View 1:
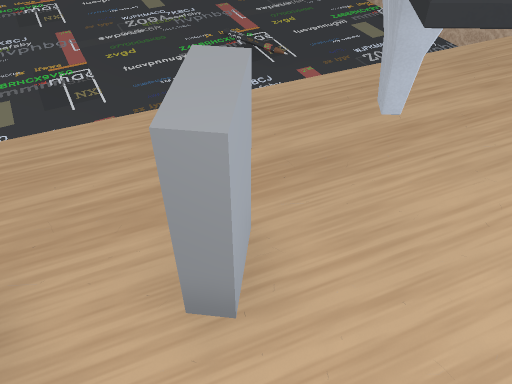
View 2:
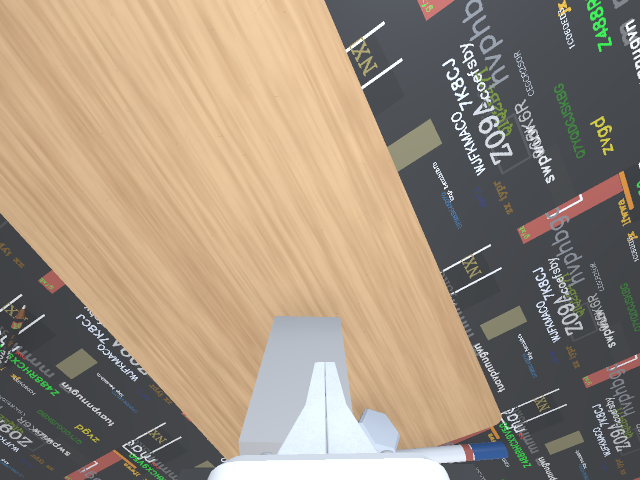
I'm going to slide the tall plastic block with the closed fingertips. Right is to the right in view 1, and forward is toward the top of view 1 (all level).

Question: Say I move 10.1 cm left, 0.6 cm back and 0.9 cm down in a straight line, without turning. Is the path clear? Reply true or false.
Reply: false
